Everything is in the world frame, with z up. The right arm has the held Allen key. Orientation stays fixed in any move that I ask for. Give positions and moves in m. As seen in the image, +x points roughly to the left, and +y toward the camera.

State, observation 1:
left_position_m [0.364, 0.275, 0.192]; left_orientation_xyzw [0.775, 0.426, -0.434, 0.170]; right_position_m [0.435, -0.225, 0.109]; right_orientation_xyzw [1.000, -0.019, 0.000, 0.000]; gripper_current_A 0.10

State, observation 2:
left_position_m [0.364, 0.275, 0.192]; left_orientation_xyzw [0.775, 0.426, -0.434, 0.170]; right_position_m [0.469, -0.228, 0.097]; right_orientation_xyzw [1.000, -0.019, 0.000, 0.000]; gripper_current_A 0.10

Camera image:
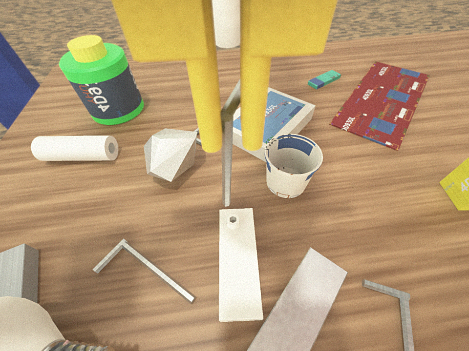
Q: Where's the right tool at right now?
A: [0.469, -0.228, 0.097]

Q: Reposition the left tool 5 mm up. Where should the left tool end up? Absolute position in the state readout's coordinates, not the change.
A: [0.364, 0.275, 0.197]
